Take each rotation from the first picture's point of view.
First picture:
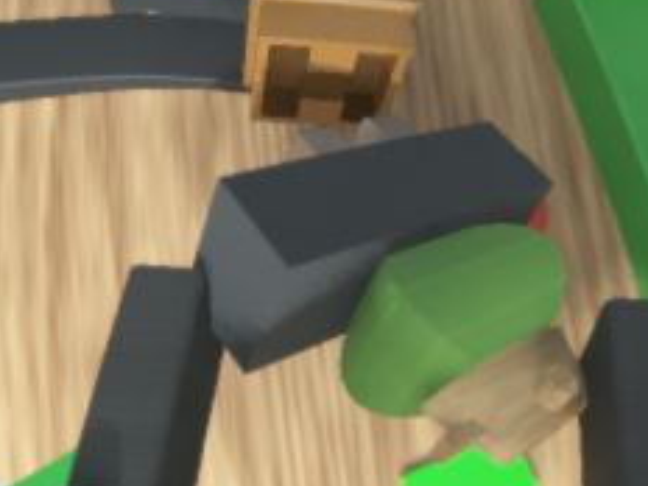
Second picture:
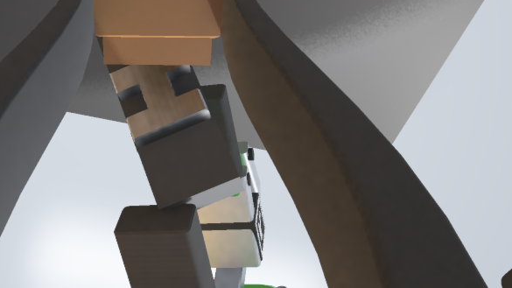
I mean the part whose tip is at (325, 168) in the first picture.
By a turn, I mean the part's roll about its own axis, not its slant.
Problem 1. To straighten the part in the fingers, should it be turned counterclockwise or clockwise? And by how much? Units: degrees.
Counterclockwise, 26 deg

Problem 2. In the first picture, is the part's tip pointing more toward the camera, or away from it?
Away
